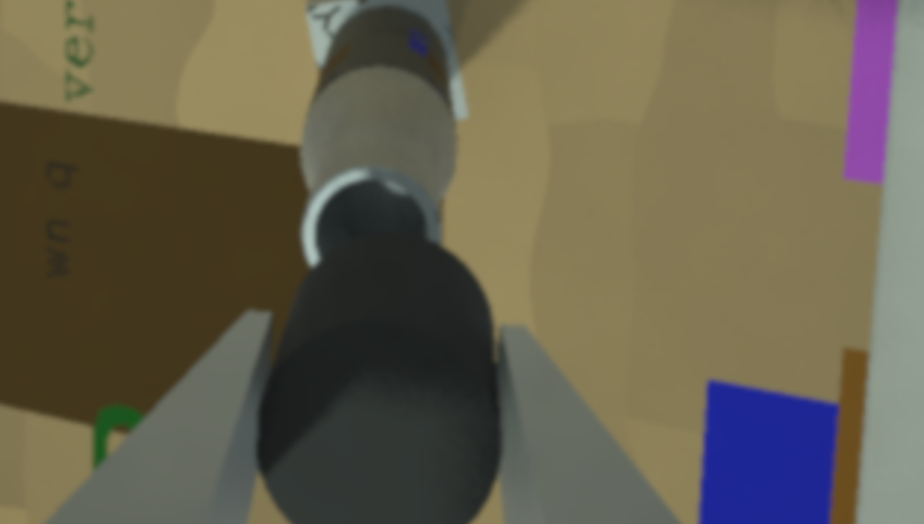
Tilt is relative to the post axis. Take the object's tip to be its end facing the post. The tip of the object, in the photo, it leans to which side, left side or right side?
right
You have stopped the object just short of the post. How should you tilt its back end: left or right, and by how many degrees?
Right, 2°
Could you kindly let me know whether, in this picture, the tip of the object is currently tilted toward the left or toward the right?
The tip is tilted toward the right.
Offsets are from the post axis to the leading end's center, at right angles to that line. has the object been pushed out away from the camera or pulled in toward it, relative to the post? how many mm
pushed out away from the camera, 2 mm
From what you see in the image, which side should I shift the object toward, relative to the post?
The left
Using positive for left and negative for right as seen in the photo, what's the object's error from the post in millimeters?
-3 mm
